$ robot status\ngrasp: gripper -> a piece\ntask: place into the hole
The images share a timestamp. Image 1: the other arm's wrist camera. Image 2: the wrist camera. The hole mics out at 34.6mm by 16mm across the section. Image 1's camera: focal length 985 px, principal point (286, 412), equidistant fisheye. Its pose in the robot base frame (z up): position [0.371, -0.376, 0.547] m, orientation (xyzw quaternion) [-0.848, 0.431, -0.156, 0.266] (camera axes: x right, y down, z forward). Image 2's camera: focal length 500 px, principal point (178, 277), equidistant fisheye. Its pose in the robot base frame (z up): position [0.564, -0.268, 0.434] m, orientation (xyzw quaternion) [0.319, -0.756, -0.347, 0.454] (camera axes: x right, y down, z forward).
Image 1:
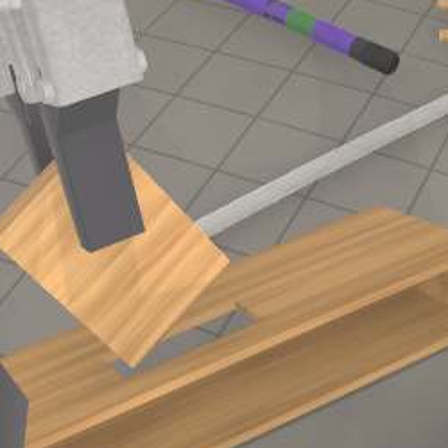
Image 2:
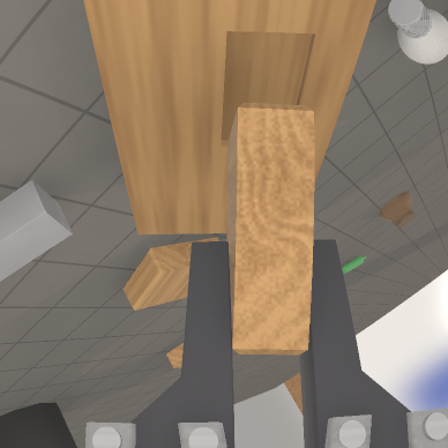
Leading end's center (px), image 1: (174, 310)
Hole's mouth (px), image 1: (182, 338)
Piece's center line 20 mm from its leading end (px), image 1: (113, 251)
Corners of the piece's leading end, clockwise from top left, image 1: (208, 258), (227, 267), (138, 365), (122, 353)
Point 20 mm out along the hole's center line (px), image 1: (159, 257)
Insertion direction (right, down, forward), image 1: [0.21, 0.85, 0.49]
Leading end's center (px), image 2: (264, 122)
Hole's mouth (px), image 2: (262, 96)
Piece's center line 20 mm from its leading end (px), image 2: (263, 223)
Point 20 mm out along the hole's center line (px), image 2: (272, 177)
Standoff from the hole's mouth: 0.70 cm
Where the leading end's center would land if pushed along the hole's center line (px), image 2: (261, 96)
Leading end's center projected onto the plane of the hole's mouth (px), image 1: (182, 338)
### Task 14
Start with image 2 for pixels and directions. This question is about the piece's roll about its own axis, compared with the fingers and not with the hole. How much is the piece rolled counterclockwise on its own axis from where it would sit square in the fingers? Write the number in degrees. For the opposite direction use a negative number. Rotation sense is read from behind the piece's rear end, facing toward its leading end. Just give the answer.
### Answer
0
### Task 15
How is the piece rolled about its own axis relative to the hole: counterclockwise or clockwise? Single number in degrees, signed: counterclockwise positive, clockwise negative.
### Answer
0
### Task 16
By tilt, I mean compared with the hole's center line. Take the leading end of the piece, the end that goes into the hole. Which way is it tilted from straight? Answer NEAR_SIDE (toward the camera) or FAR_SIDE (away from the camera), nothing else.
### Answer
NEAR_SIDE
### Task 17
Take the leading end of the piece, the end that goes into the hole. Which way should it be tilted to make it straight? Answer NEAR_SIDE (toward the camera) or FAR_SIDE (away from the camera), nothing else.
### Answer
FAR_SIDE
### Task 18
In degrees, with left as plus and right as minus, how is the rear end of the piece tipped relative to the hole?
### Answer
+7°
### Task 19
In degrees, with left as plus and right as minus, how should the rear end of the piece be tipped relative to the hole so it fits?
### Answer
-7°
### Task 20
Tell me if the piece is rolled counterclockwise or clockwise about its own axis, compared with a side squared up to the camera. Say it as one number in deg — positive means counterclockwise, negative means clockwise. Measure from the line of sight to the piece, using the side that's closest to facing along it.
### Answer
-7
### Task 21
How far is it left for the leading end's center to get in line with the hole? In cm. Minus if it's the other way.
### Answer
-0.02
